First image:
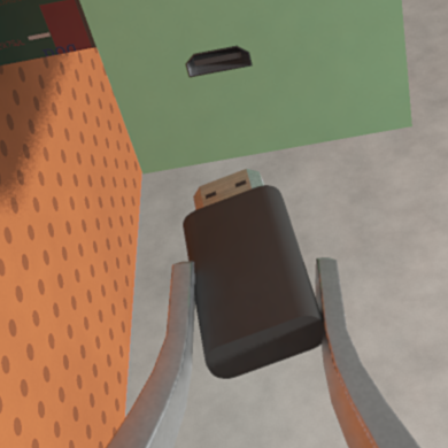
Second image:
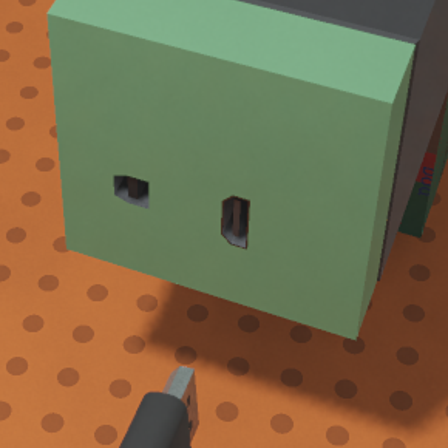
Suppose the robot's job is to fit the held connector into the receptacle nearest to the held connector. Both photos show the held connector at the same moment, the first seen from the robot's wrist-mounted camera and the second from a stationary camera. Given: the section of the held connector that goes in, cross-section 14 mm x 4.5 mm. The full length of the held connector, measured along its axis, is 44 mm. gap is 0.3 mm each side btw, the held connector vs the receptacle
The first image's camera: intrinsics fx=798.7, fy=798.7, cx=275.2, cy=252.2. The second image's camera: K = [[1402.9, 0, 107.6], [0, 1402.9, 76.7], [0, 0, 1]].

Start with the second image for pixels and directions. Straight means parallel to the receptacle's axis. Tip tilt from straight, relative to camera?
9° away from the camera.

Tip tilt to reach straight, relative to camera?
9° toward the camera.

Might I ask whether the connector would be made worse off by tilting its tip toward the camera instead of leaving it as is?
No

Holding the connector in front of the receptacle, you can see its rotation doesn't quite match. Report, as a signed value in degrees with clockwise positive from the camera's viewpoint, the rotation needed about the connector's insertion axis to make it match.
+7 degrees

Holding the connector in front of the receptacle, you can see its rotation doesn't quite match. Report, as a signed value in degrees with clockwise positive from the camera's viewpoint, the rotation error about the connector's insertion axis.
-7 degrees

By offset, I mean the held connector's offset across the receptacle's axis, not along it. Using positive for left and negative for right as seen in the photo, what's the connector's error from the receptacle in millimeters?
-5 mm

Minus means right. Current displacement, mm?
-5 mm

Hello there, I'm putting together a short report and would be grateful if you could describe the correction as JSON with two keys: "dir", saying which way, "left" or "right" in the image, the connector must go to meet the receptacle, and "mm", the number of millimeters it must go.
{"dir": "left", "mm": 5}

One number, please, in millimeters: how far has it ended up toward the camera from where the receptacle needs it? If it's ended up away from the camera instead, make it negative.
+2 mm

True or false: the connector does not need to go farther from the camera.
False

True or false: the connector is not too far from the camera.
True
